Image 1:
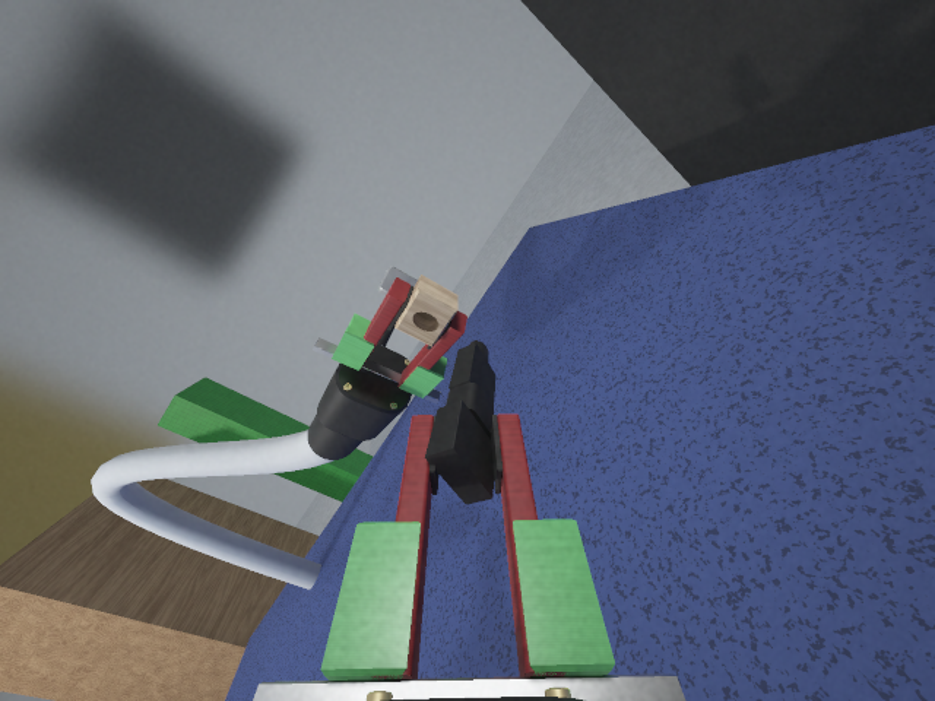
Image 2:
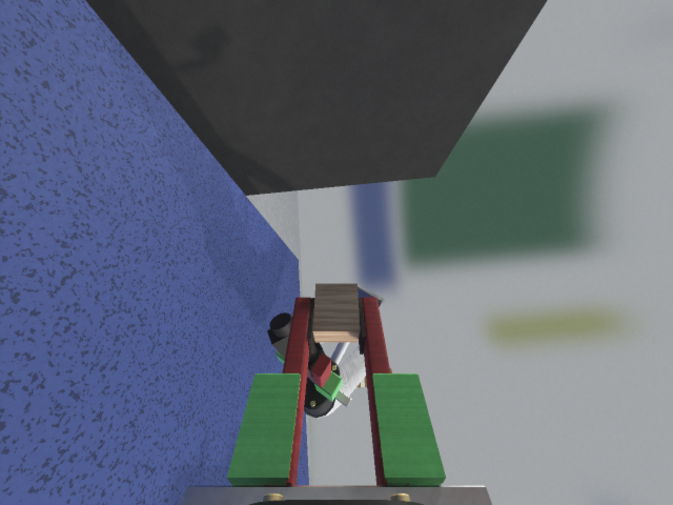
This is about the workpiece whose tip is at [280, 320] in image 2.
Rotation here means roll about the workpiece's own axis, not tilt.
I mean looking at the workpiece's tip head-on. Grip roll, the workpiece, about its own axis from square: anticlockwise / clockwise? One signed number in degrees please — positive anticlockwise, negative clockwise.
-29
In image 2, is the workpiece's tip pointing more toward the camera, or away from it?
toward
